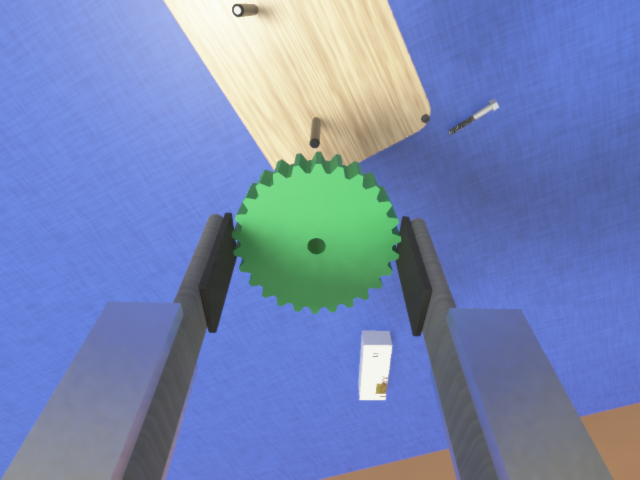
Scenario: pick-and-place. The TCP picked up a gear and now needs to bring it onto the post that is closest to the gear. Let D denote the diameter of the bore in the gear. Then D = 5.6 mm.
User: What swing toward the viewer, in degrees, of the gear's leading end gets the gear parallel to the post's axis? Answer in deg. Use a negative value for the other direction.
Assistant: 3

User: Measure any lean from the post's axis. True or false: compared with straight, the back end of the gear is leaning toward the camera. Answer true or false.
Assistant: true

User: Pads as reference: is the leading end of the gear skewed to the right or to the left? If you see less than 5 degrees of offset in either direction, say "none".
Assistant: none

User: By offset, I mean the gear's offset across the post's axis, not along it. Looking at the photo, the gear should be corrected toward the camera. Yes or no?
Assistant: Yes

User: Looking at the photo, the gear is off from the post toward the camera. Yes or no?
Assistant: No

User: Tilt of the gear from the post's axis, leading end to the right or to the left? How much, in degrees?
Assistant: 0 degrees

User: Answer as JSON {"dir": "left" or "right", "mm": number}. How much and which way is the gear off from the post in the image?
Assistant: {"dir": "right", "mm": 2.7}

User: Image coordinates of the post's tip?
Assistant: [314, 144]

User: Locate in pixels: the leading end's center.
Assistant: [316, 227]

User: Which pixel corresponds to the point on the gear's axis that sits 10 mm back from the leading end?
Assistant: [316, 241]

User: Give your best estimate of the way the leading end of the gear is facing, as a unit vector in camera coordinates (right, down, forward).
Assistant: [0.00, -0.46, 0.89]

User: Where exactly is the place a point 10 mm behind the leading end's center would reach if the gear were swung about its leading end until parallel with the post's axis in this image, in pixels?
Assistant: [316, 243]

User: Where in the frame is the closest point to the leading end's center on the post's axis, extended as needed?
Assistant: [309, 220]

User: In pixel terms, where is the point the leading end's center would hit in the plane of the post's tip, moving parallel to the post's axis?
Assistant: [319, 149]
